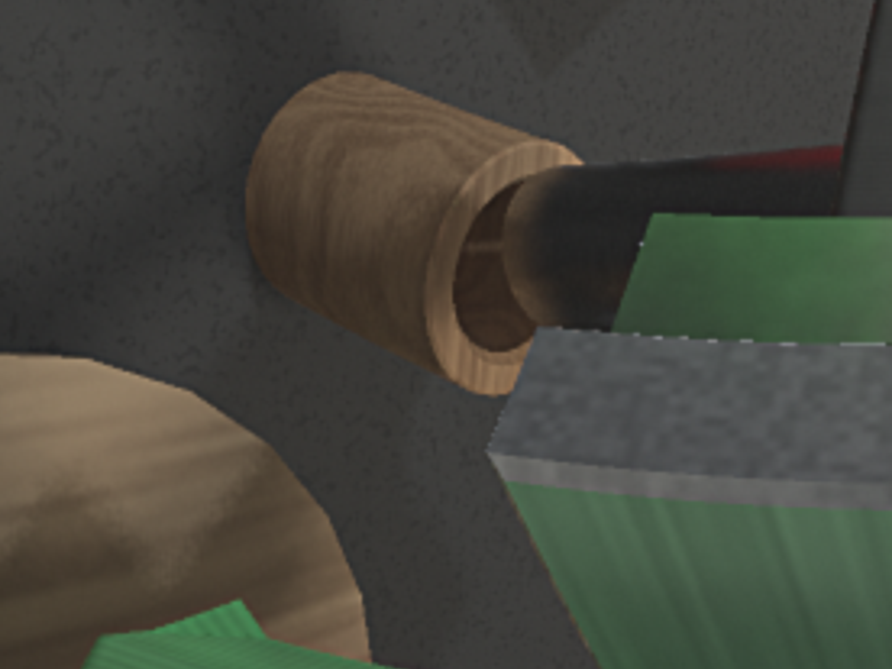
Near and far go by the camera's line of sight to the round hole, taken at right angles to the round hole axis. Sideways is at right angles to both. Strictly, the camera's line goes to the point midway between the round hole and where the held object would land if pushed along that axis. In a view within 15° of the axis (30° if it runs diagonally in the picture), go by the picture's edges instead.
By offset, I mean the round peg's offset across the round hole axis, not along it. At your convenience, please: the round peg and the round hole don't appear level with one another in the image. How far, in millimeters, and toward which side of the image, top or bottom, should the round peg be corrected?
Toward the bottom, 3.7 mm

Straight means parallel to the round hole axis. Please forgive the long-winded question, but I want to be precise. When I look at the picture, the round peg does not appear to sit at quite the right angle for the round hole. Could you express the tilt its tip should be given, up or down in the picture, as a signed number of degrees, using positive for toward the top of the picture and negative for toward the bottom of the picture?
+13°

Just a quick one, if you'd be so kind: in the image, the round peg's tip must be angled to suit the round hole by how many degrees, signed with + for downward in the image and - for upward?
-13°

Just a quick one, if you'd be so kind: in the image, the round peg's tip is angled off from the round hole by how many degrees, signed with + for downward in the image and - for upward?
+13°

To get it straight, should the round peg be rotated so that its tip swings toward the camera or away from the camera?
Toward the camera

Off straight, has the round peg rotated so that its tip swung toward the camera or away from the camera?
Away from the camera

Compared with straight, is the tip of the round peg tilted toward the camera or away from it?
The tip is tilted 16° away from the camera.
